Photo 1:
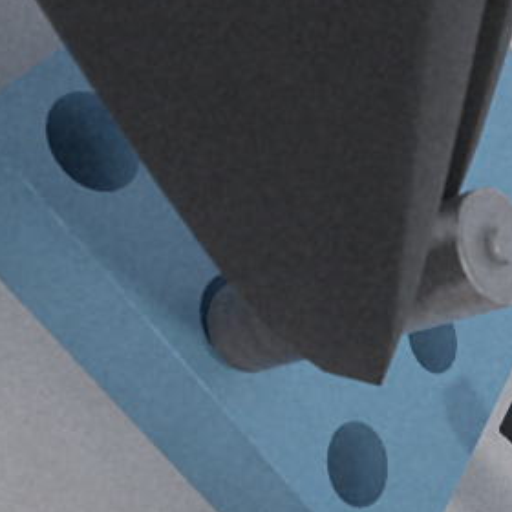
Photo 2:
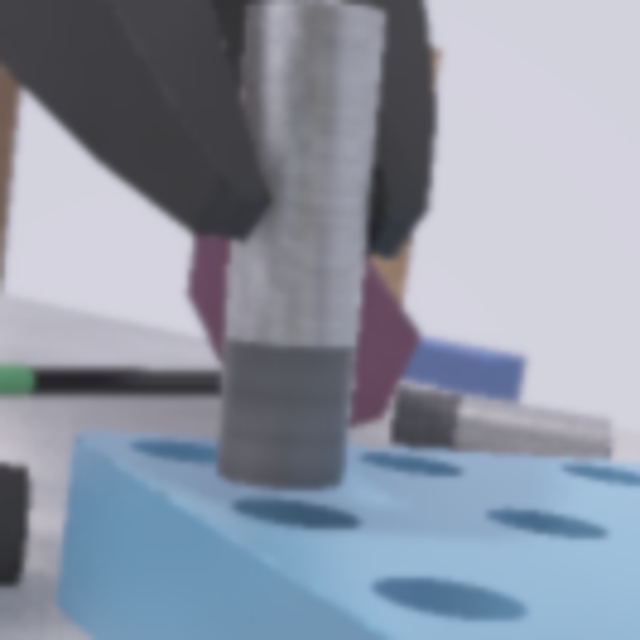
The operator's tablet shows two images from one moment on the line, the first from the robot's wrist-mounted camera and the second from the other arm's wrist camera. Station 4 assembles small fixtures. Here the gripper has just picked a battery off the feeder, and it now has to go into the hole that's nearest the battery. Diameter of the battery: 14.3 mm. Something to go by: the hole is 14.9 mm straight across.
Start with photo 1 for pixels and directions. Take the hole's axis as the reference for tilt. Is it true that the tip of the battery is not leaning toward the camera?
Yes

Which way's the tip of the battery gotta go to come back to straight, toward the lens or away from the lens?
Toward

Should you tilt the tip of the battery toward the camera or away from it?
toward

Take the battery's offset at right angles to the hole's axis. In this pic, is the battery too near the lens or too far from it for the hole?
Too near

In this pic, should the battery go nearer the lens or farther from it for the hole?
Farther

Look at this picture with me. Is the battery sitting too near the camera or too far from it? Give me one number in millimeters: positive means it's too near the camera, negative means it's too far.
+2.4 mm

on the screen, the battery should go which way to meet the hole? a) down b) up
b
